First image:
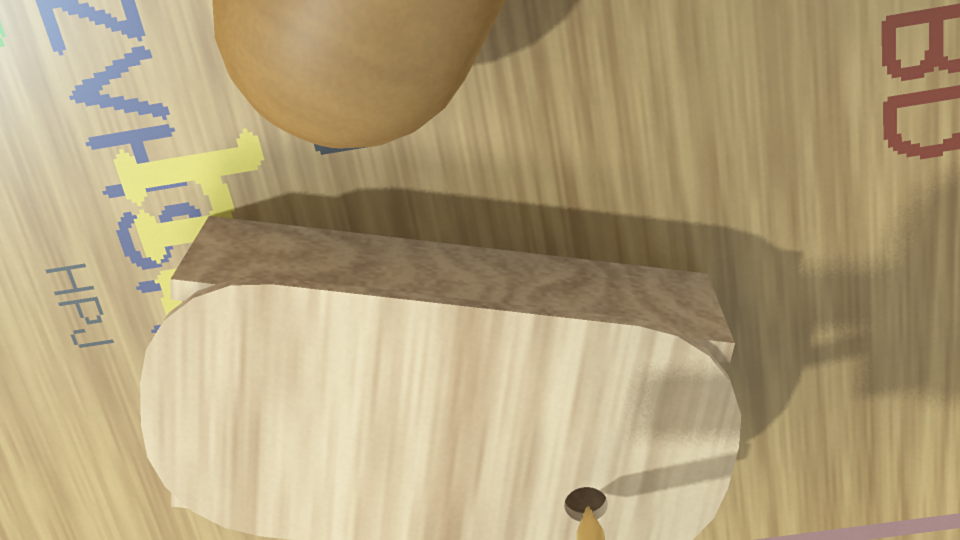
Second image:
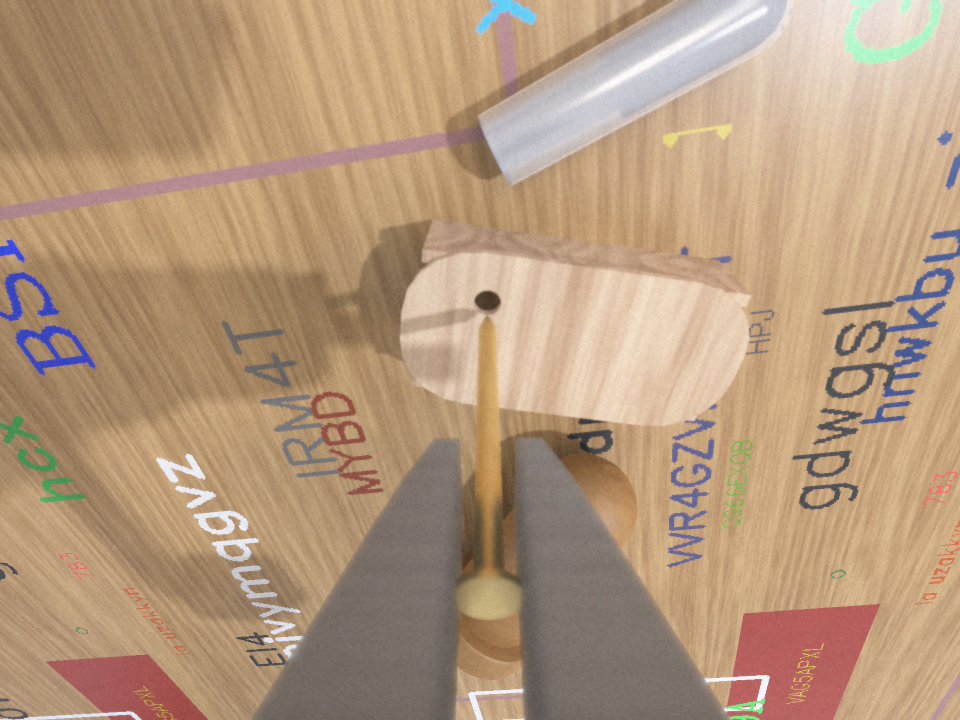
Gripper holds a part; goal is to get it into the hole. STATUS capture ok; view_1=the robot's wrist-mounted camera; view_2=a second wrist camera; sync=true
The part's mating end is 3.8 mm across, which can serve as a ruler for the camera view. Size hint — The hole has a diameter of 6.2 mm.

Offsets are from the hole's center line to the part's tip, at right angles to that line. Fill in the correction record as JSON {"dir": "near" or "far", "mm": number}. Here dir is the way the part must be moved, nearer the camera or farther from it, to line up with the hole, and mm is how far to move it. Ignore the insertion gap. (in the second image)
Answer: {"dir": "near", "mm": 2}
